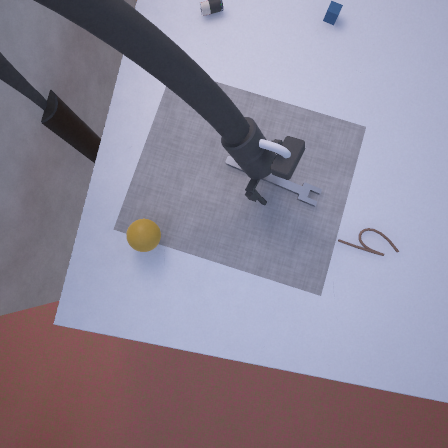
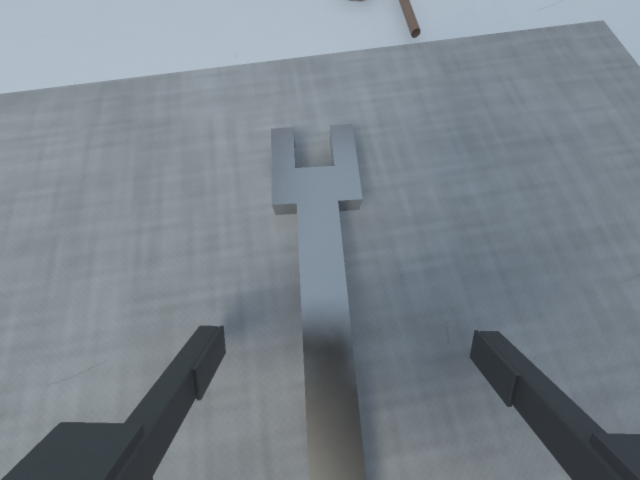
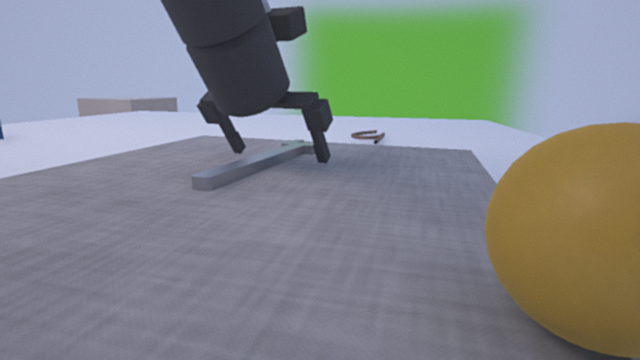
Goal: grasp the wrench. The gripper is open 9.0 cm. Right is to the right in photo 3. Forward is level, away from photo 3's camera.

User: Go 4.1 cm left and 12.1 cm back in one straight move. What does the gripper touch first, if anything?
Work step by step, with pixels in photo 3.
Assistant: Path of the gripper's tip: (280, 154) to (201, 184)
Height above the table: 0.9 cm to 0.9 cm
Nothing is in the way.
Answer: Nothing
